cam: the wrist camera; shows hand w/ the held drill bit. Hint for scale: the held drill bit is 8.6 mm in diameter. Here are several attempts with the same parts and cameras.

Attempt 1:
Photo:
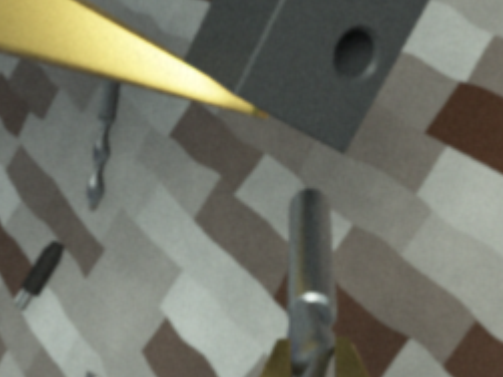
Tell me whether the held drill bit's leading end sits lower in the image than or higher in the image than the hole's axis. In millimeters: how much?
30 mm lower
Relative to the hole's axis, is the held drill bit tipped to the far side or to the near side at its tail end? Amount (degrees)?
22 deg to the near side

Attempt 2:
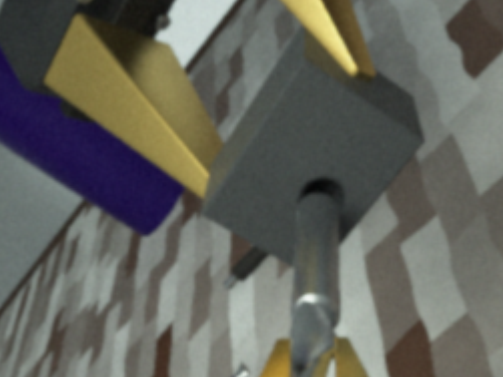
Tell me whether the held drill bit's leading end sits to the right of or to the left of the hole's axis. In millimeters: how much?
1 mm left
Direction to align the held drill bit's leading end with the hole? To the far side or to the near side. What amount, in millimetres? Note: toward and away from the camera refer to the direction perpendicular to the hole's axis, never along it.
1 mm to the far side
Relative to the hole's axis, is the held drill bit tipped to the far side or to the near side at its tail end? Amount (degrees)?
1 deg to the near side

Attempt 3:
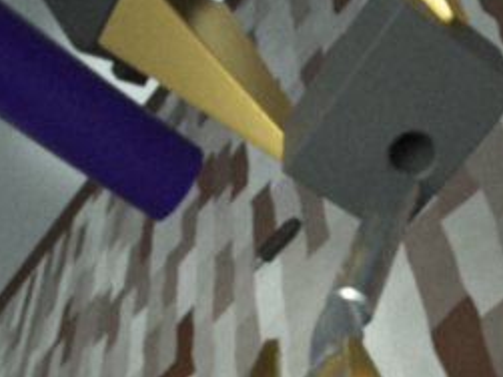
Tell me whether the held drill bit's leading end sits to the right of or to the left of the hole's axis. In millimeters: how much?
4 mm left
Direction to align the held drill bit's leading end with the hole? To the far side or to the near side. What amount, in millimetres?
3 mm to the near side
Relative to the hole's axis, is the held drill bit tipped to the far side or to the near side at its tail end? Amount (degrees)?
1 deg to the far side

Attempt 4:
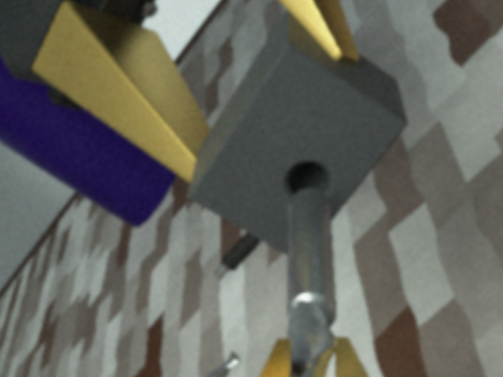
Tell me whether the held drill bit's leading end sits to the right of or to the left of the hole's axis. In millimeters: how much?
0 mm
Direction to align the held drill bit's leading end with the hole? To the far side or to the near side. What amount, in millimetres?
0 mm
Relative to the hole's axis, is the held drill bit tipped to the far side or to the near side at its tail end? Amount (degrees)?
0 deg

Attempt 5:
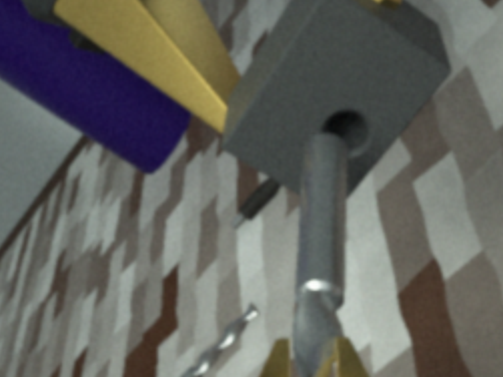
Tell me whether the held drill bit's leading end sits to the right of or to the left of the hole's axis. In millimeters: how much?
4 mm left
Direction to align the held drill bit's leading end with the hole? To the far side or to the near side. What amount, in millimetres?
3 mm to the far side
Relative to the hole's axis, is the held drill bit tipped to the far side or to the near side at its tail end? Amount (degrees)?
11 deg to the far side

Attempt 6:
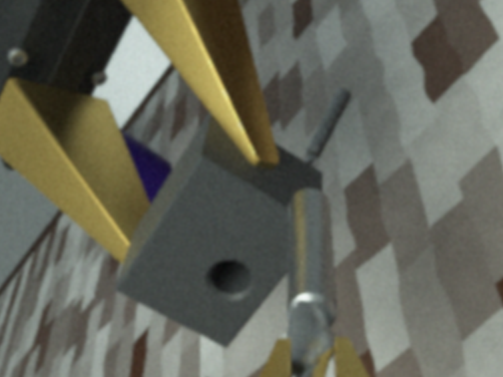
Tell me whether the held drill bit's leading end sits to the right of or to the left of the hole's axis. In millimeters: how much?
16 mm right
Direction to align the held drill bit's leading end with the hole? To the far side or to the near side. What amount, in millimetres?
21 mm to the far side
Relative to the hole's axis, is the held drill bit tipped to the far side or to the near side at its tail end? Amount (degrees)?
2 deg to the near side

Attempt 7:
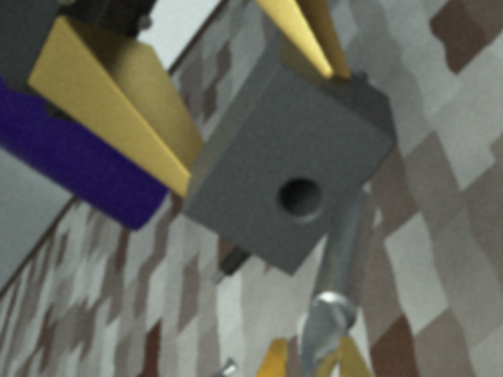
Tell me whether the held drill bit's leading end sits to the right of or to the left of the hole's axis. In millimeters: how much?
12 mm right
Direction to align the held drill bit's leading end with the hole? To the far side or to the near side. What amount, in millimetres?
3 mm to the far side

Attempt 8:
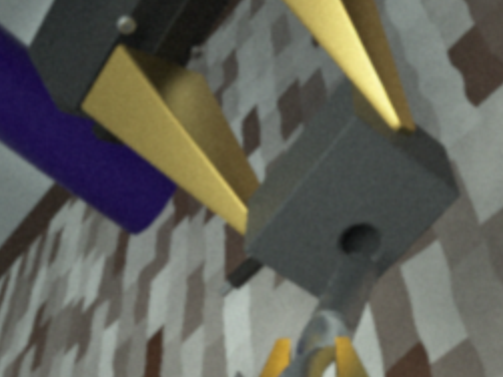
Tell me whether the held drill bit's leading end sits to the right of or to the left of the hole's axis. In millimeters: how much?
1 mm left
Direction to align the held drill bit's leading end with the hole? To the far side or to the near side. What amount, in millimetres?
1 mm to the far side
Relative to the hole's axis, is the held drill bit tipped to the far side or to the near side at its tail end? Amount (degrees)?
17 deg to the near side
